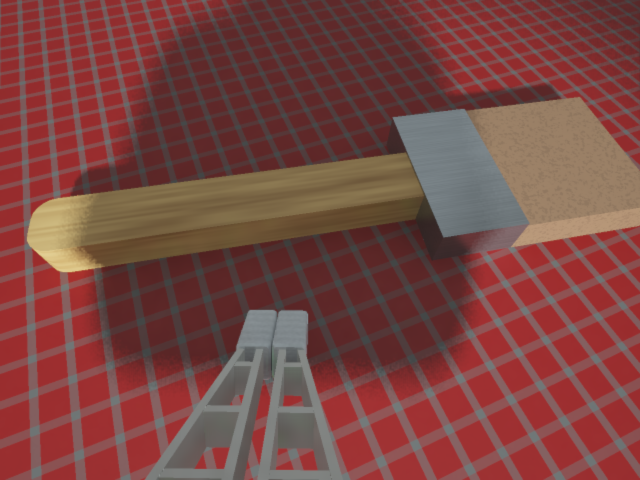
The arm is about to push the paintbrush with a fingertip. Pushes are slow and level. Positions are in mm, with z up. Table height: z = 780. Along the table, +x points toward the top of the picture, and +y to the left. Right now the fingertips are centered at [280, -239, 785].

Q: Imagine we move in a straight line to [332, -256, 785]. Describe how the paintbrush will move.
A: It slides, and turns clockwise by about 15° (seen from above).
